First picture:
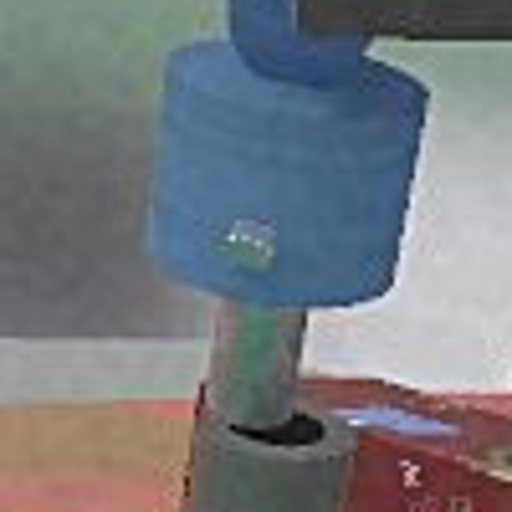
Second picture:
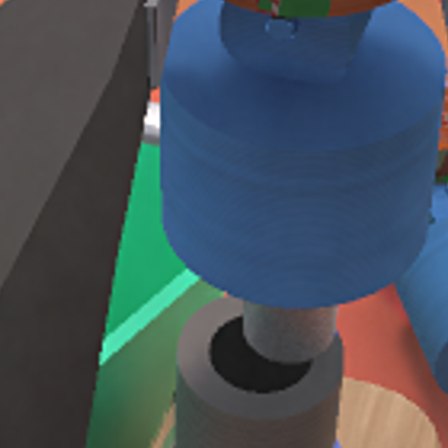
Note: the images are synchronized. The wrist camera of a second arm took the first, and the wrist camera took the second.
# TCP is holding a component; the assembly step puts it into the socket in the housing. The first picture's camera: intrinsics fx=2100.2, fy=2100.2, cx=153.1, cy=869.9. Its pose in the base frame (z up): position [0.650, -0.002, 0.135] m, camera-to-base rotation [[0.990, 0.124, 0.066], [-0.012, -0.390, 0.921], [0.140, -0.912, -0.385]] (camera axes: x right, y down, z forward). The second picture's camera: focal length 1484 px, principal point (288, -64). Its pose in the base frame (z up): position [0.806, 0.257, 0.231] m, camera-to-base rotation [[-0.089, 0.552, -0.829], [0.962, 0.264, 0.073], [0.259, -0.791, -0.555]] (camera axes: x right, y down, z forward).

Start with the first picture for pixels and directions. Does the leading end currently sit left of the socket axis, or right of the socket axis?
Left
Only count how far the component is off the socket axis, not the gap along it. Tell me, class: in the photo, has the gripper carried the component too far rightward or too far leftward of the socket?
It has carried it too far leftward.
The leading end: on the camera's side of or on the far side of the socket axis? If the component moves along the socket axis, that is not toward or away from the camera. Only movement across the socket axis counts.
Far side
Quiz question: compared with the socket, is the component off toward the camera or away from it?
Away from it
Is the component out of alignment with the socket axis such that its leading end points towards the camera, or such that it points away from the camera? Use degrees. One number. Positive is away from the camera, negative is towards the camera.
1.3
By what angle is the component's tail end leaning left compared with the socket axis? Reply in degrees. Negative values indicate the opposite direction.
-1.0
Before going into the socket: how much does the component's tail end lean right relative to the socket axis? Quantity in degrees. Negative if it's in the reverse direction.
1.0
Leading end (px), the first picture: (247, 410)
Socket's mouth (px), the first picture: (276, 426)
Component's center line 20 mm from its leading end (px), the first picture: (269, 268)
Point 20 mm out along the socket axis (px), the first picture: (297, 281)
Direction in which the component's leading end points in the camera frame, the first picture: [-0.11, 0.80, 0.58]
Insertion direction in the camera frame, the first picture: [-0.10, 0.82, 0.57]
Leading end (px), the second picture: (288, 329)
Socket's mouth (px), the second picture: (261, 352)
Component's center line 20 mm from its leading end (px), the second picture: (295, 215)
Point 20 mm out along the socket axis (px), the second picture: (269, 236)
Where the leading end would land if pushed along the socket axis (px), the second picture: (288, 331)
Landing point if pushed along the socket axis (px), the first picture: (247, 414)
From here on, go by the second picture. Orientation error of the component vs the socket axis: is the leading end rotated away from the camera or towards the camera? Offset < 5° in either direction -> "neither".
neither
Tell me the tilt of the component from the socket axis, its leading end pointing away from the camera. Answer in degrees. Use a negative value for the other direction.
0.9
